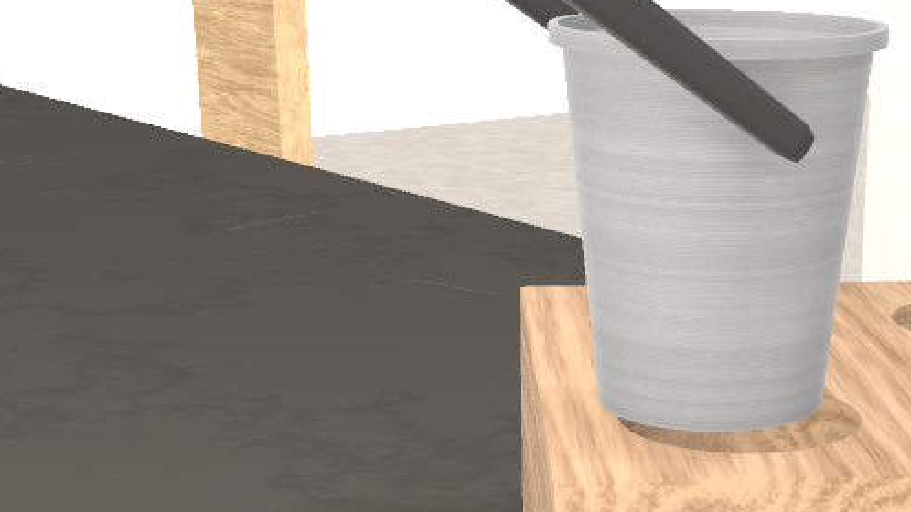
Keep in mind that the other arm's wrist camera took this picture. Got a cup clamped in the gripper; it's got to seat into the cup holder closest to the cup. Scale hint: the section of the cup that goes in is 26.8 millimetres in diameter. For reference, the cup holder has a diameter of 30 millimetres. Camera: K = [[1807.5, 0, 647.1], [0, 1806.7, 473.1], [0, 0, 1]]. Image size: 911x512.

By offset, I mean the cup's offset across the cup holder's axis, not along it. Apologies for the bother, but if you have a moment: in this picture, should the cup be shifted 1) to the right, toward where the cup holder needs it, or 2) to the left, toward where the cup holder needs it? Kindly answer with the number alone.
1

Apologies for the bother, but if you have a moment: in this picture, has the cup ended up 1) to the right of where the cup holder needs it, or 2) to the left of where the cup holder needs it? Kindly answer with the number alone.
2

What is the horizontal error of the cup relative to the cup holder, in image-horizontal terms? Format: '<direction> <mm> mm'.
left 3.6 mm

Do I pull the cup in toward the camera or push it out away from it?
Push it out away from the camera, 5.1 mm.
